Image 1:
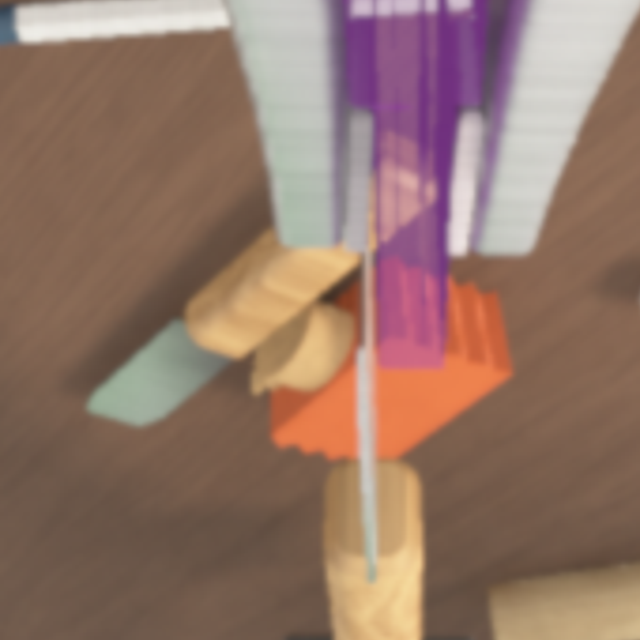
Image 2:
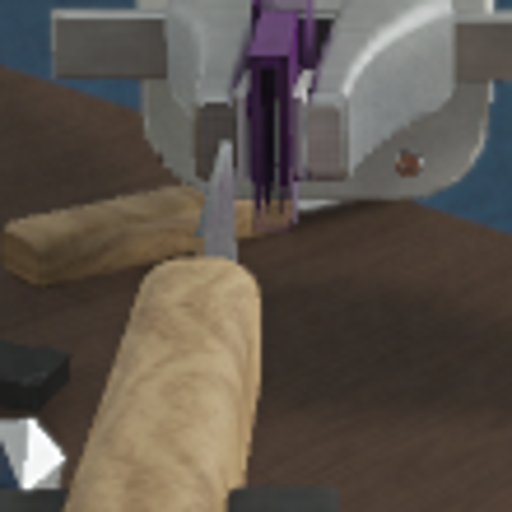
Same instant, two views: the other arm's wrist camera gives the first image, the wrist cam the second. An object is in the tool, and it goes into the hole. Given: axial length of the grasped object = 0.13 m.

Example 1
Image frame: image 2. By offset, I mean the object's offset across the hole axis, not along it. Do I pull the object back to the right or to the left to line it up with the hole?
right
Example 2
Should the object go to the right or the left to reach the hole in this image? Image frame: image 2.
The right
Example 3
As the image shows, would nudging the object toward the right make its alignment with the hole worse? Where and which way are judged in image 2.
No
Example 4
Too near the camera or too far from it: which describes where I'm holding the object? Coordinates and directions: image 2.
Too far from it.
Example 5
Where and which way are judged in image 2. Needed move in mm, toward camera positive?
6 mm
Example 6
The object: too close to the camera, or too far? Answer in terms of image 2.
Too far
